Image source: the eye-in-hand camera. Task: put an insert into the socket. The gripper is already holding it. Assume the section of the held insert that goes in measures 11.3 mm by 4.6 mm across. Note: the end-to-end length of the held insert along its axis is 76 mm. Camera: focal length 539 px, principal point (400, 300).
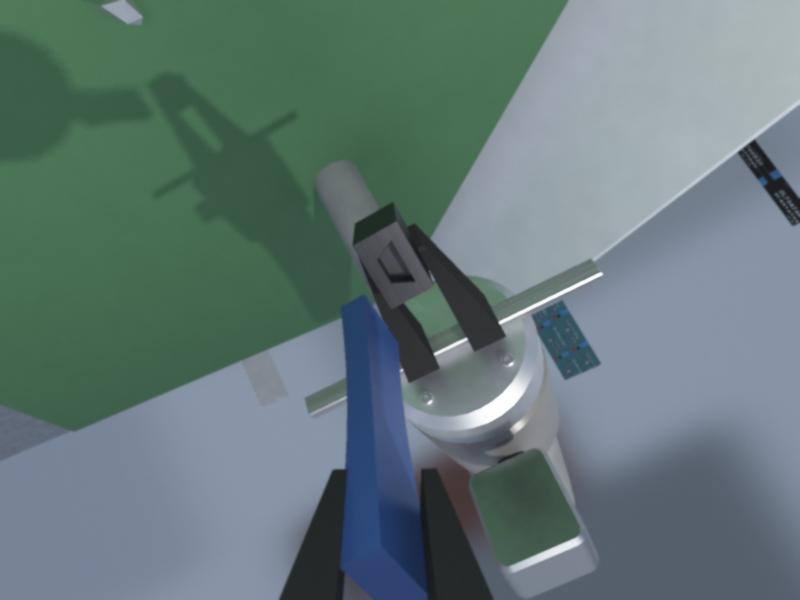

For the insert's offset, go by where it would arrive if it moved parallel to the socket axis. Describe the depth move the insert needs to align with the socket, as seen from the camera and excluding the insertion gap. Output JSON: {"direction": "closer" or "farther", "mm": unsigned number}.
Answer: {"direction": "closer", "mm": 10}
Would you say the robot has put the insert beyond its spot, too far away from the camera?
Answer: Yes
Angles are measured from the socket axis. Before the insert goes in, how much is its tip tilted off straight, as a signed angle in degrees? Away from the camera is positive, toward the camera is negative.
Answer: -6°
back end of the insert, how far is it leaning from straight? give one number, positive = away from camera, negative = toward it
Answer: +6°
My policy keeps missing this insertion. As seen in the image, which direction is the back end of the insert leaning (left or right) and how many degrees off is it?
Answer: Right, 2 degrees
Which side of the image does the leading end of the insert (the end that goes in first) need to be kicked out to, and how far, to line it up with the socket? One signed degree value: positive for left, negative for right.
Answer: -2°
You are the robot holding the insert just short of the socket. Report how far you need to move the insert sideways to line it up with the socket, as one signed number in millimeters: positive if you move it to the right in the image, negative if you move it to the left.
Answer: +7 mm
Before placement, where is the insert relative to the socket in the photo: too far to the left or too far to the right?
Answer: It's too far to the left.
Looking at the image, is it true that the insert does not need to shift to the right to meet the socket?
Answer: No
